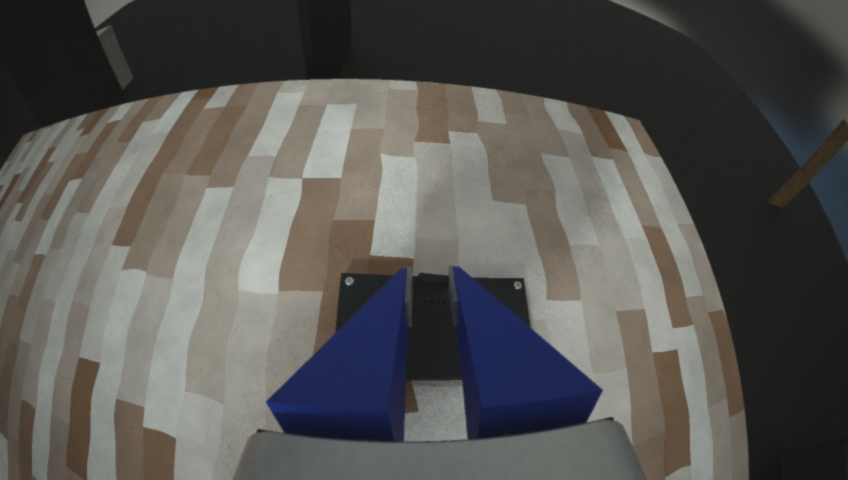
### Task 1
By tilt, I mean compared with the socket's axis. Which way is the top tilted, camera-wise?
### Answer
Away from the camera.

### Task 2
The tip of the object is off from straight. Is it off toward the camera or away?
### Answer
toward

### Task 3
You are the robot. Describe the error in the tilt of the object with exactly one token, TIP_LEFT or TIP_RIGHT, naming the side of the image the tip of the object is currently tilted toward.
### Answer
TIP_LEFT

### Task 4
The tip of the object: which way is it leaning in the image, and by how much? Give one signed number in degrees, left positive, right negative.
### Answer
11°

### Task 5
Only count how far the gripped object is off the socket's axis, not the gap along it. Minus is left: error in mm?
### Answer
-7.8 mm
